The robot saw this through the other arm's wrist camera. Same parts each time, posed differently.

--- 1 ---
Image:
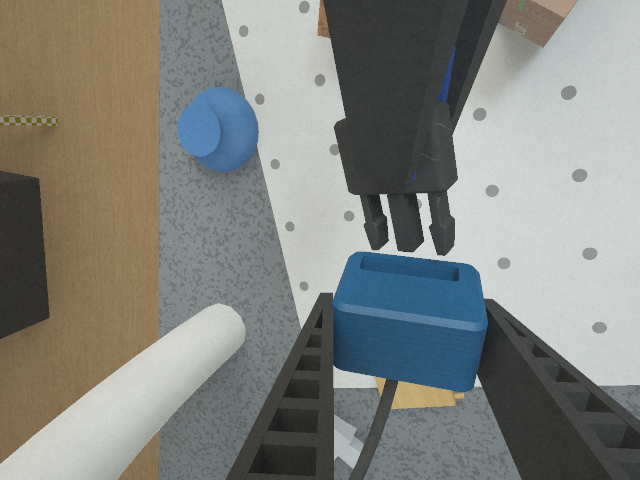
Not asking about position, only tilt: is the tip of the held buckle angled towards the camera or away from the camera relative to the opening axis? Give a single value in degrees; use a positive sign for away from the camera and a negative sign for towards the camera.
-1

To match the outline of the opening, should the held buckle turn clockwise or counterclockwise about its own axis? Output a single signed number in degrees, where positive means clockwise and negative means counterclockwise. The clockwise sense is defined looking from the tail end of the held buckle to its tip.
-23

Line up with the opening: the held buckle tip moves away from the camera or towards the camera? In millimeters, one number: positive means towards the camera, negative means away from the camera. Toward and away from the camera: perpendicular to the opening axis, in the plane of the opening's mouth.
6.0

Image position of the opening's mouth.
[408, 268]

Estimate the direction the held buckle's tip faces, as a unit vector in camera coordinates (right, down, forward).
[0.24, 0.90, 0.36]

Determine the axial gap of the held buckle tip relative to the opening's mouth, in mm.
3.0 mm

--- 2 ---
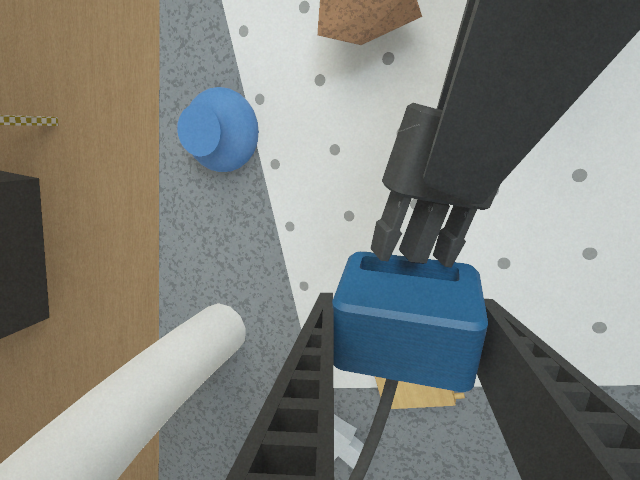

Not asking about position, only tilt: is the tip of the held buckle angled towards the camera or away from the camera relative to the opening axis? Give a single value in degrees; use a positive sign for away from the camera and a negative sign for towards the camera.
-7

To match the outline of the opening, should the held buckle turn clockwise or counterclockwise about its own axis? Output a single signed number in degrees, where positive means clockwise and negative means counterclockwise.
32

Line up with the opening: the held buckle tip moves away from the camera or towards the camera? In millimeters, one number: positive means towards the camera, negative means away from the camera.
0.0

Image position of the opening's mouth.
[408, 268]

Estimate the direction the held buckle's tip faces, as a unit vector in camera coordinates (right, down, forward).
[-0.26, 0.89, 0.38]

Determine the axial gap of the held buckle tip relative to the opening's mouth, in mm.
3.1 mm

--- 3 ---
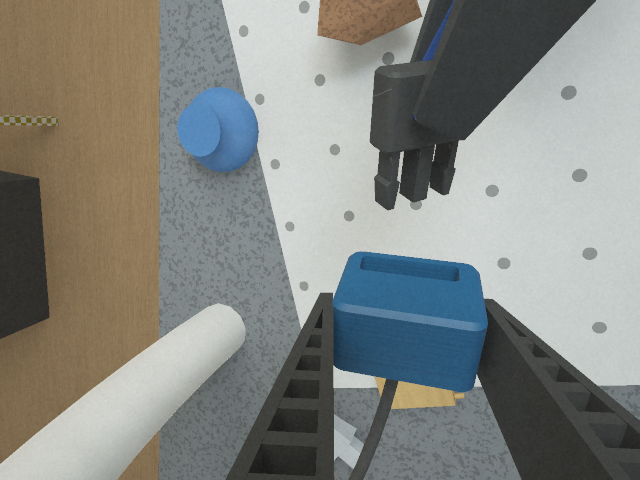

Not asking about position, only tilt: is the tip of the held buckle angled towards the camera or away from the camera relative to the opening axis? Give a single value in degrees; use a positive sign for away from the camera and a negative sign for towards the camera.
6

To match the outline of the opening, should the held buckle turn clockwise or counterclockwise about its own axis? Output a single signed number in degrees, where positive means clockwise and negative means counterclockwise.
41

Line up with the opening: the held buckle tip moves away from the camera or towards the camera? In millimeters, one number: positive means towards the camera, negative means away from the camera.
19.6

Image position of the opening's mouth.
[408, 268]

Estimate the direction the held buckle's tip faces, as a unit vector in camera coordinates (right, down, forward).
[0.00, 0.84, 0.55]

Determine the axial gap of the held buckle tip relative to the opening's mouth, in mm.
12.3 mm

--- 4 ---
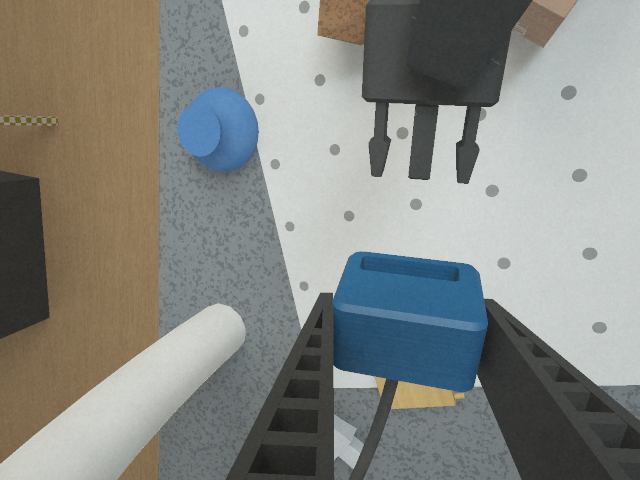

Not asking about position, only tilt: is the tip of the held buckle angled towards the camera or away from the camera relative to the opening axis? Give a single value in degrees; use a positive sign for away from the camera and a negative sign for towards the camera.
0

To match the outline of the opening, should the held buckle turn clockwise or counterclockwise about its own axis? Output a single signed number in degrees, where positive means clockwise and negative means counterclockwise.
0

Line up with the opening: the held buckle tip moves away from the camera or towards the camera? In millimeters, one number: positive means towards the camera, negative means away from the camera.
0.0

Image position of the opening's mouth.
[408, 268]

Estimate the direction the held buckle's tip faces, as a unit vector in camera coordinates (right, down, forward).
[0.00, 0.89, 0.45]

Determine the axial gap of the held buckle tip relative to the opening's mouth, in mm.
25.3 mm

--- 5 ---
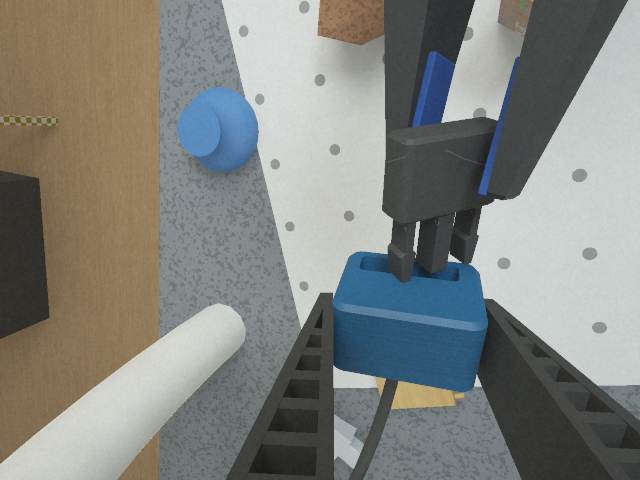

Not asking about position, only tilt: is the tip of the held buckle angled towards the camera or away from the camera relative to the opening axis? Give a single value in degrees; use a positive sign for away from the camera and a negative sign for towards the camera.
3

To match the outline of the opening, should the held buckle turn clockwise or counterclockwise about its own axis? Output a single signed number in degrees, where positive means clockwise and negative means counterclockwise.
38

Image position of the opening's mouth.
[408, 268]

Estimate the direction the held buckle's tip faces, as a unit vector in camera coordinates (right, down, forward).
[0.02, 0.87, 0.49]

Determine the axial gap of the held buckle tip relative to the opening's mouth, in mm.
0.6 mm

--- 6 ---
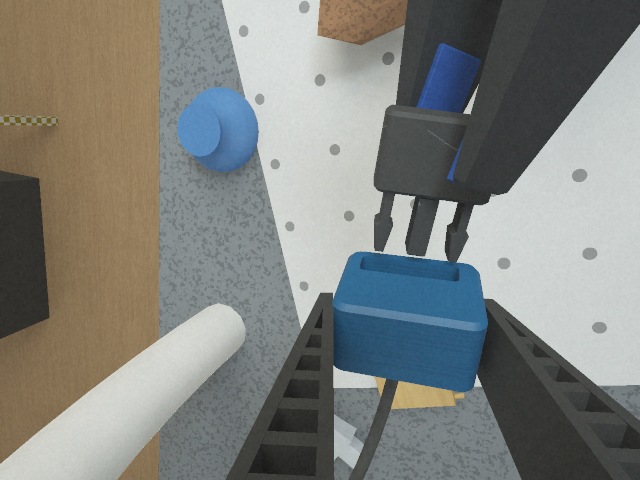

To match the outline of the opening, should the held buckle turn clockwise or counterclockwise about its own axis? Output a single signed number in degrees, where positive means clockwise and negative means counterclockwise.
8

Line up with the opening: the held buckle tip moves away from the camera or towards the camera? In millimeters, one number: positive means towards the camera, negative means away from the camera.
5.7

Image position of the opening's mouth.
[408, 268]

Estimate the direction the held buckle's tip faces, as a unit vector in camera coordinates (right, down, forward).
[-0.10, 0.88, 0.47]

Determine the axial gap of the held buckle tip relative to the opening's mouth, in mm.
2.3 mm

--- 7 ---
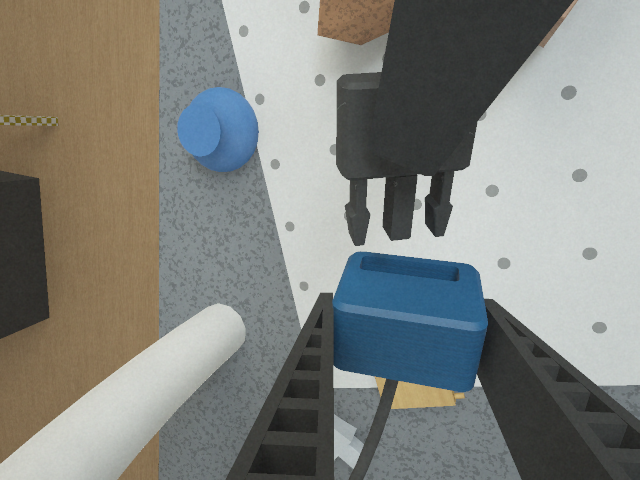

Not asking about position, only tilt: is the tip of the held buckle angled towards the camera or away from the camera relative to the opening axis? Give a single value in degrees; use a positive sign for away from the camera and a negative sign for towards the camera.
6

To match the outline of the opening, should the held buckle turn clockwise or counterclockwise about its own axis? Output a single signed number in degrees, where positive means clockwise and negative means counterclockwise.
24

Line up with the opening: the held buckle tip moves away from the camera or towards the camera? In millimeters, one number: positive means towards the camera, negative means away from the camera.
-5.8

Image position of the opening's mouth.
[408, 268]

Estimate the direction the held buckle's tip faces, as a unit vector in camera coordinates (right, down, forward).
[0.02, 0.85, 0.53]

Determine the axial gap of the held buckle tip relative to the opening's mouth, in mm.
12.3 mm

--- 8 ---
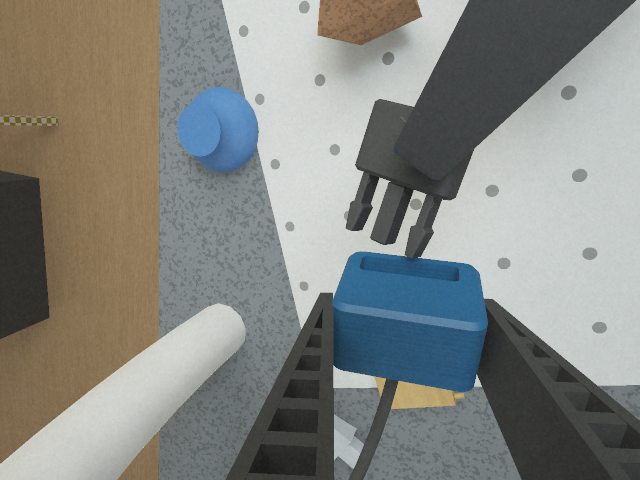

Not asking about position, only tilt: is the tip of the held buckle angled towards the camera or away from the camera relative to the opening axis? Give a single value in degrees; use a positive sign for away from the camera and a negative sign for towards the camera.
-15

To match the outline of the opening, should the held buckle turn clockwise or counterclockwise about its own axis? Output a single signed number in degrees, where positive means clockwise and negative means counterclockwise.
-25

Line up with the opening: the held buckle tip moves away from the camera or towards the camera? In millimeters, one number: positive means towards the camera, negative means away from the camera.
8.3

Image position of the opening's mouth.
[408, 268]

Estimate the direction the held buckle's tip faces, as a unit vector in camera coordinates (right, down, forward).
[-0.28, 0.93, 0.25]

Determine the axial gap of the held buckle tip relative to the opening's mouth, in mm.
2.7 mm
